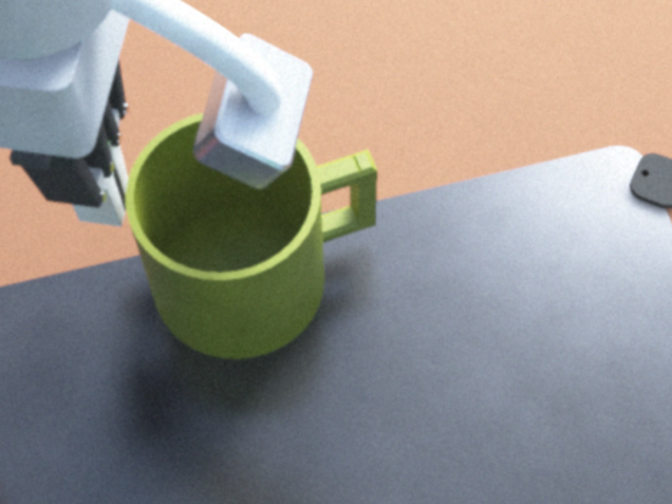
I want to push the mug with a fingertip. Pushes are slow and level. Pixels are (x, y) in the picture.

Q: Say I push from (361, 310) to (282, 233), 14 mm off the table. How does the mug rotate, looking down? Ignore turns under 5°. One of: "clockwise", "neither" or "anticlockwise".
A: anticlockwise
